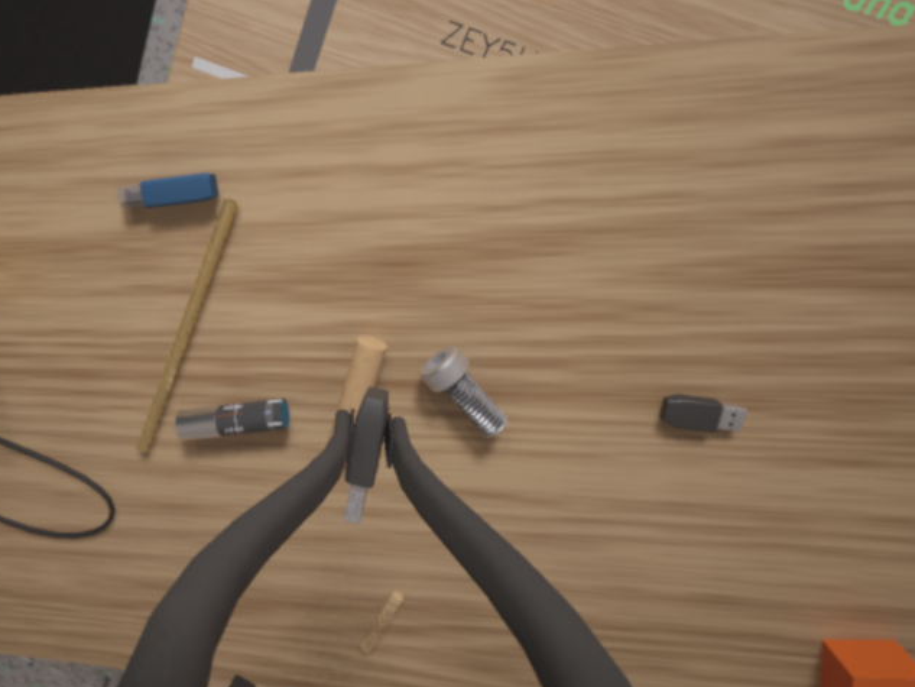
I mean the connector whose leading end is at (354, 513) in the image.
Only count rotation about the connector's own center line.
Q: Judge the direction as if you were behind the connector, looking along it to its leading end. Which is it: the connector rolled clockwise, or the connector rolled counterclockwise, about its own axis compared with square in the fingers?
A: Clockwise
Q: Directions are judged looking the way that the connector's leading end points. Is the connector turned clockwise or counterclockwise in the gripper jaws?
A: Clockwise
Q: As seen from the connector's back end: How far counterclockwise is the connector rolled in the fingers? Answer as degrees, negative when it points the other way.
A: -8
